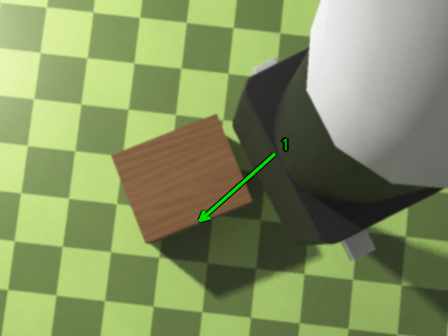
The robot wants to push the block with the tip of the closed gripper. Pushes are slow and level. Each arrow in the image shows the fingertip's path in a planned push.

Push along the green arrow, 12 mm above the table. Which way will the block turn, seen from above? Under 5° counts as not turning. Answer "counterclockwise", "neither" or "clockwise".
clockwise
